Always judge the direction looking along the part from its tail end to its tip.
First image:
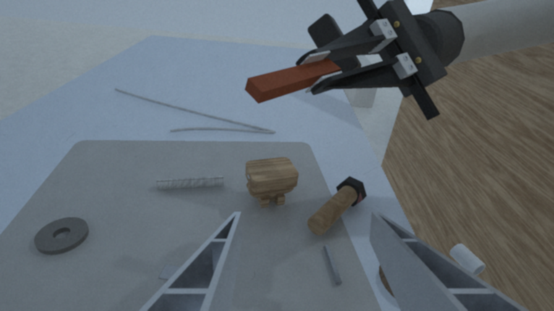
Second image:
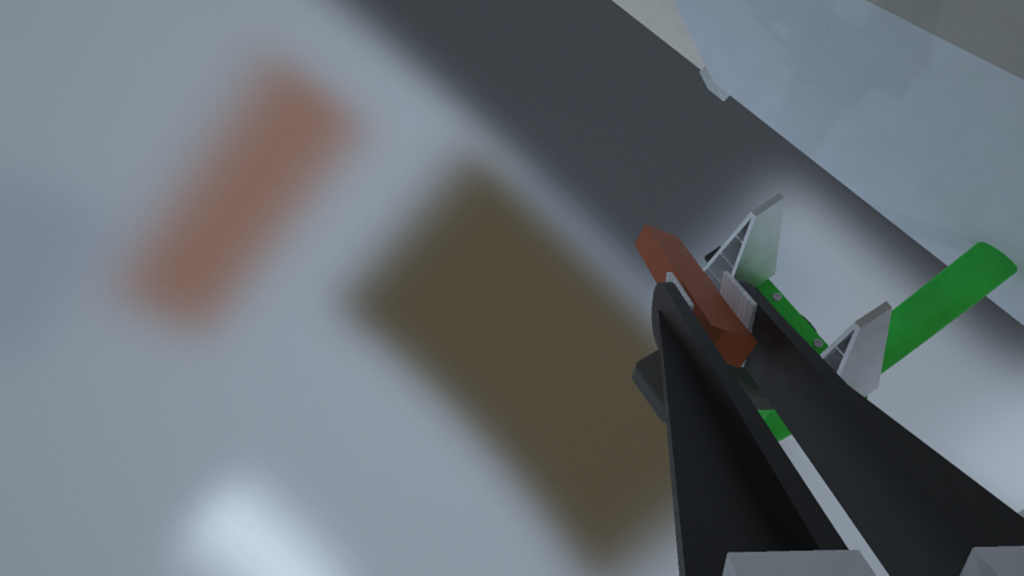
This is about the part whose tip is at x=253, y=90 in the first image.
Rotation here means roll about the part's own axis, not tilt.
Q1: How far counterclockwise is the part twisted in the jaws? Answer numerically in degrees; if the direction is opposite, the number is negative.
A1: -22

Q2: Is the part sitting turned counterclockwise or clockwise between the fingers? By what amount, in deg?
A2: Clockwise, 22°
